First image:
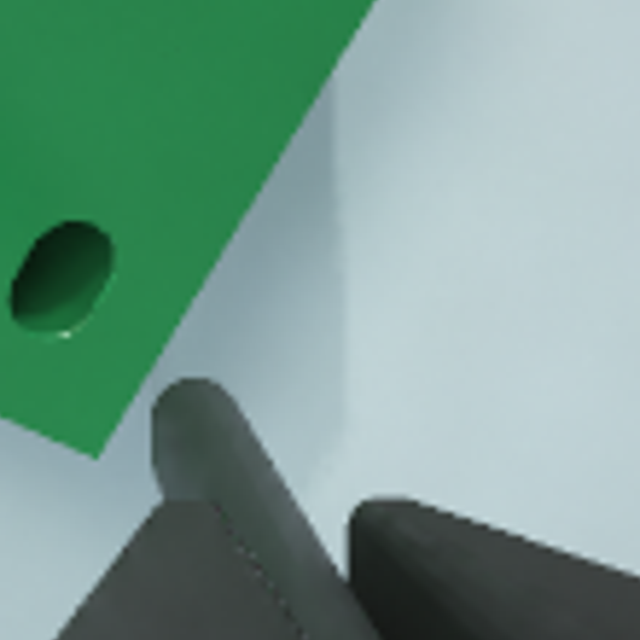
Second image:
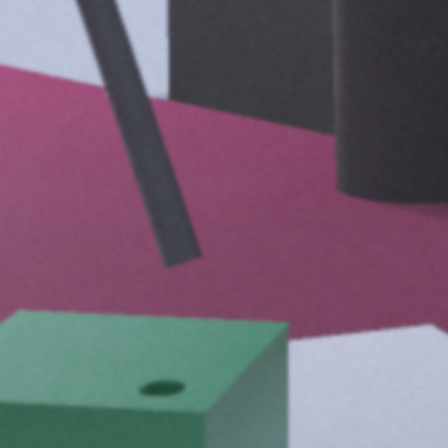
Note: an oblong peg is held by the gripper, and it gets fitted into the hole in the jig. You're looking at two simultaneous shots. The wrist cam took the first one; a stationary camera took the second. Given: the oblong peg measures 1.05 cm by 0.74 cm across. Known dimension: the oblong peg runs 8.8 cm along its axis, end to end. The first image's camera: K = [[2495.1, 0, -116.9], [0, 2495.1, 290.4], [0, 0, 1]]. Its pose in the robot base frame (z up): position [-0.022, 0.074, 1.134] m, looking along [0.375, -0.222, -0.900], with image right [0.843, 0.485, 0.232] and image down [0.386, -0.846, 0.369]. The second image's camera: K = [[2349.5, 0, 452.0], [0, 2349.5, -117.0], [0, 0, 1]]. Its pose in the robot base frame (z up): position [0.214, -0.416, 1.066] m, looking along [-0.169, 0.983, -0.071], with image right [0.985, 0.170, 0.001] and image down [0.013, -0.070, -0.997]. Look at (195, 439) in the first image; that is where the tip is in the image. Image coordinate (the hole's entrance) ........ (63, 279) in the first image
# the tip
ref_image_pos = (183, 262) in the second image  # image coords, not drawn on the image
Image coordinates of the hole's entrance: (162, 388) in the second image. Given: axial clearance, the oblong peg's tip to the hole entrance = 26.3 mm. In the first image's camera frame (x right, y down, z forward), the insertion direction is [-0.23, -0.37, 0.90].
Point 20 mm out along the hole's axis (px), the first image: (133, 366)
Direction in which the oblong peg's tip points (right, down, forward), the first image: [0.03, -0.13, 0.99]
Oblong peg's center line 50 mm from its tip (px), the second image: (104, 25)
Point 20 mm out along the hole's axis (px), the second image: (162, 290)
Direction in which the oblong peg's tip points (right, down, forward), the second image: [0.33, 0.94, -0.09]
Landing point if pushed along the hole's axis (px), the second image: (184, 392)
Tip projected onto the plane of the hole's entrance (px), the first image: (97, 319)
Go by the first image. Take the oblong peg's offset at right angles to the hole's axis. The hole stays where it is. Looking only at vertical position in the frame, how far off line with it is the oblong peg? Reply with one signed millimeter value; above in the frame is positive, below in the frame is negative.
-4.3 mm
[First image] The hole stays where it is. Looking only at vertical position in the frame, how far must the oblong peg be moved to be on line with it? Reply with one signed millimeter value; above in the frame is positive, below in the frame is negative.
+4.3 mm
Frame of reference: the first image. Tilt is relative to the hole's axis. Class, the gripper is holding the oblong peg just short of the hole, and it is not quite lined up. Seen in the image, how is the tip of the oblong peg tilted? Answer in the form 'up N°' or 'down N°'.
down 15°
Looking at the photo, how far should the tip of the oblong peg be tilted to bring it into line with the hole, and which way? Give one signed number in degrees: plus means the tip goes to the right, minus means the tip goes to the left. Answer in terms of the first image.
-15°
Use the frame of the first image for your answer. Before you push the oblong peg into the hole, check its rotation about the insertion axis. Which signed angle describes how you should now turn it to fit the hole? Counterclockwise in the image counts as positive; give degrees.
-29°
